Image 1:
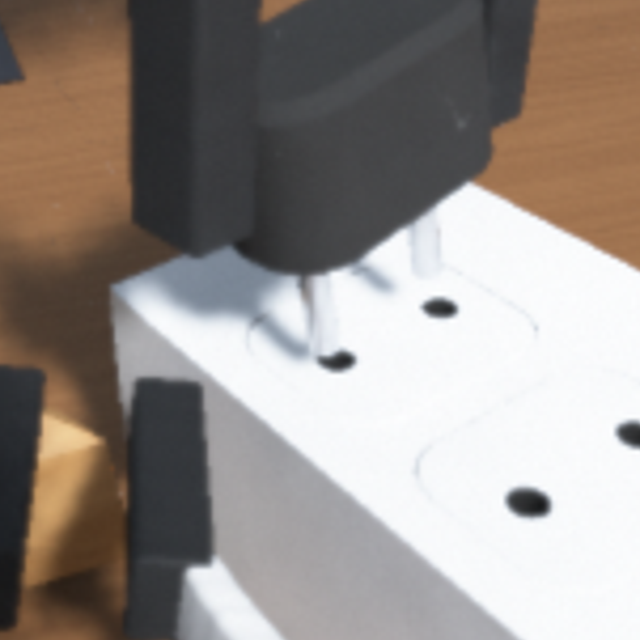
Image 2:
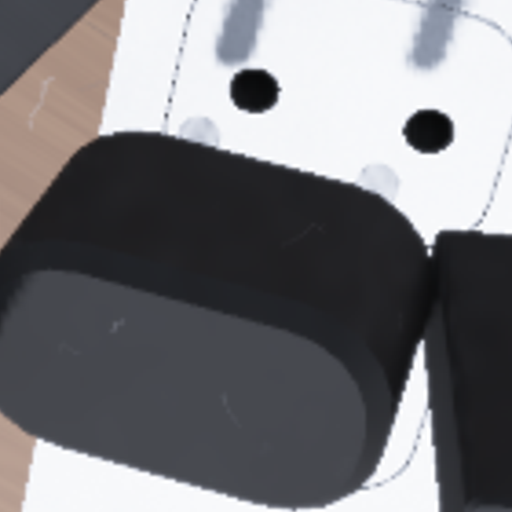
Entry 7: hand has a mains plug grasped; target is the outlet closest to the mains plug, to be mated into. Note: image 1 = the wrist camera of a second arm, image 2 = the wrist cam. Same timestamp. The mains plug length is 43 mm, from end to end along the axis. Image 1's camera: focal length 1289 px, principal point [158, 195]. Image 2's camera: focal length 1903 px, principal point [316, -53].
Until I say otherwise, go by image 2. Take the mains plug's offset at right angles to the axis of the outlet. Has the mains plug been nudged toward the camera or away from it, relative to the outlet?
Away from it

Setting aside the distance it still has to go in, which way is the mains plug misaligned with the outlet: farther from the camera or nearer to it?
Farther

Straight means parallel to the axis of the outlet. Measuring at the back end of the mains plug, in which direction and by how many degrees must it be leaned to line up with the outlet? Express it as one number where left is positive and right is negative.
-9°

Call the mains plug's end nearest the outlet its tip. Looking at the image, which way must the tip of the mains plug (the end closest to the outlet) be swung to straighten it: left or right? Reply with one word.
left

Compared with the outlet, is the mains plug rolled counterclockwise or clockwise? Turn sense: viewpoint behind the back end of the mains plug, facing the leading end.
Counterclockwise

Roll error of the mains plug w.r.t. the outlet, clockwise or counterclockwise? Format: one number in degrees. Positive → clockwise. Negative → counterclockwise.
-3

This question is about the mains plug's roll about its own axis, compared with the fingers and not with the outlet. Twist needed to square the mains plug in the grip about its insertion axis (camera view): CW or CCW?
CCW

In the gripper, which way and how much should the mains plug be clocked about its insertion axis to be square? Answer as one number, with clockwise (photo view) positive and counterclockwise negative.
-4°

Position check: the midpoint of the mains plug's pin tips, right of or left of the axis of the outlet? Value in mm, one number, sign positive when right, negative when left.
-4.7

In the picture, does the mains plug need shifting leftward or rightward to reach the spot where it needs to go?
It needs shifting rightward.

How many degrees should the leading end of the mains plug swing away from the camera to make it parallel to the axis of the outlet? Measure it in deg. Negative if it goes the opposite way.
-1
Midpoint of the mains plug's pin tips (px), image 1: [377, 308]
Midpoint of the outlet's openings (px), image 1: [389, 333]
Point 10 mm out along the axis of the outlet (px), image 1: [391, 273]
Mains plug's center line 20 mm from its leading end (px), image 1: [360, 187]
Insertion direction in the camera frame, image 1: [0.07, 0.86, 0.51]
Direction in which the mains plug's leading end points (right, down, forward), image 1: [0.20, 0.80, 0.57]
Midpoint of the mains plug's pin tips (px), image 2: [290, 155]
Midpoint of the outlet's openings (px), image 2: [341, 111]
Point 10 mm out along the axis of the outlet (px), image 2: [336, 157]
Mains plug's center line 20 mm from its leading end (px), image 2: [239, 252]
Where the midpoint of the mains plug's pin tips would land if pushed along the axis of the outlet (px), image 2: [296, 120]
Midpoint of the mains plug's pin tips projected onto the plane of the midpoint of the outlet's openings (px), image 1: [377, 354]

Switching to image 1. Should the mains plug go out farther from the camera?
Yes

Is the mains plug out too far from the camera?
No
